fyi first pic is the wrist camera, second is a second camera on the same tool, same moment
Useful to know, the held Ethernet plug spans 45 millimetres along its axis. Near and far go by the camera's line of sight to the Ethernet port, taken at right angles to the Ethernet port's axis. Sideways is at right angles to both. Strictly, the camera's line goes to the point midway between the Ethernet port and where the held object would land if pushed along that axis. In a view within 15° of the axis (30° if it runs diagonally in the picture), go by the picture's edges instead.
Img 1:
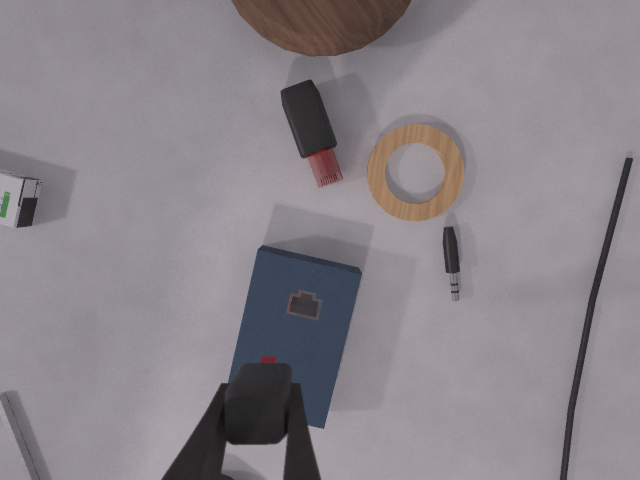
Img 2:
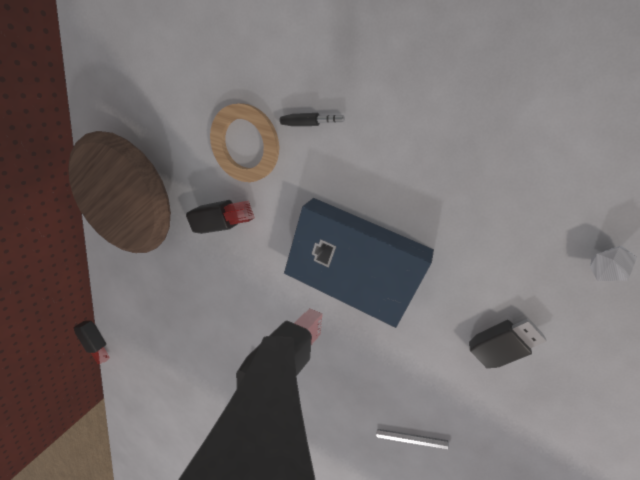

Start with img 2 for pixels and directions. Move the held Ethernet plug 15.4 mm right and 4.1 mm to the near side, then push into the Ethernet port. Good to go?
No. That move goes the wrong way. Swing the held Ethernet plug's rear end 8 deg right, pivoting on its tip. Roll it 13 deg clockwise, as seen from its rear end. Move the held Ethernet plug 15.4 mm left and 4.1 mm to the near side. Then slide it straight in.
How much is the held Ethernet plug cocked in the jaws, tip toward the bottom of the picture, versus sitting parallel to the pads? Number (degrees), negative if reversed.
2
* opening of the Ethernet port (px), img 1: [304, 306]
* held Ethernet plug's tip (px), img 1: [269, 372]
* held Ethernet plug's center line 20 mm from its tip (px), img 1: [264, 390]
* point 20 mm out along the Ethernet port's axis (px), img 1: [302, 319]
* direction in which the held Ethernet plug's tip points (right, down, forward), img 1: [-0.03, 0.05, 1.00]
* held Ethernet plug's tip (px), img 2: [315, 321]
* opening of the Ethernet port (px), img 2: [324, 253]
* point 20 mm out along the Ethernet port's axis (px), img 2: [310, 270]
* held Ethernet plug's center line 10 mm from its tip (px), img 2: [303, 333]
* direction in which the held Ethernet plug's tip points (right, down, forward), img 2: [0.48, -0.32, 0.82]
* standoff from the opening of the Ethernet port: 42.4 mm
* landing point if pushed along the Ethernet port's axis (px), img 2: [343, 274]
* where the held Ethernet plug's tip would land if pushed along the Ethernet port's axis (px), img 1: [280, 333]
